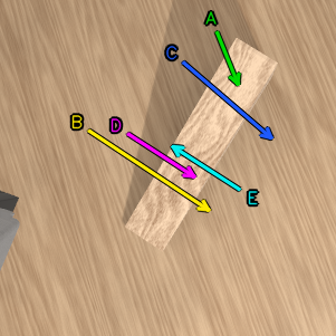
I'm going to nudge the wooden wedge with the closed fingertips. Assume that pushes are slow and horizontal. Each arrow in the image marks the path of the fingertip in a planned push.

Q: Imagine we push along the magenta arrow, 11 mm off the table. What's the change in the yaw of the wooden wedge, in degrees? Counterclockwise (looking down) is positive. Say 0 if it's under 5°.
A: 26

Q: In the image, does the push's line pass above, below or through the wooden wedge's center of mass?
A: Below it

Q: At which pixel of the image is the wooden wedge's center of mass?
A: (215, 123)

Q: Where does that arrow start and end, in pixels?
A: From (128, 134) to (193, 176)
